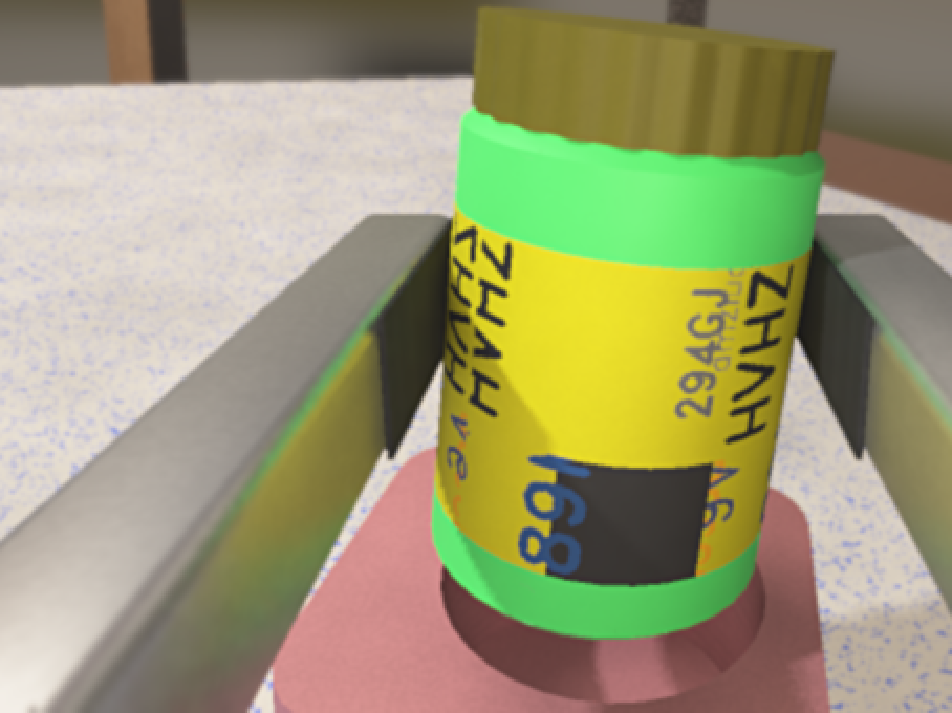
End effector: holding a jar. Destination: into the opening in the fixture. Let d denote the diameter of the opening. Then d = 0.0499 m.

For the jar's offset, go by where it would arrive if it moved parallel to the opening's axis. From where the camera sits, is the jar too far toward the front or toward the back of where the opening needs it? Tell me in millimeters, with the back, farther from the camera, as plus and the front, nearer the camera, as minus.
-4 mm
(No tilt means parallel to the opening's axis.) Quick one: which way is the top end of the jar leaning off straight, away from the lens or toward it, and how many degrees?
Away from the lens, 2.2°
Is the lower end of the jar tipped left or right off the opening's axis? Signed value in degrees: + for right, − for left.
-2.4
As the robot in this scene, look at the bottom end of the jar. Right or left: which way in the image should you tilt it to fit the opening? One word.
right
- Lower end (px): x=594, y=534
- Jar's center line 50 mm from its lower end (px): x=634, y=207
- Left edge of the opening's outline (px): x=444, y=560
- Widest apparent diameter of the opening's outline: 324 px
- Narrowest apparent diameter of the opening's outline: 220 px
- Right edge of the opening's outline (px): x=764, y=585
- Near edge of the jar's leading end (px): x=585, y=638
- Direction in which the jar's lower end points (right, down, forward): [-0.12, 0.96, 0.24]
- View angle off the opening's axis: 51.7°
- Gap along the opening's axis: 10 mm
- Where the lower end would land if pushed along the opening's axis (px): x=590, y=590
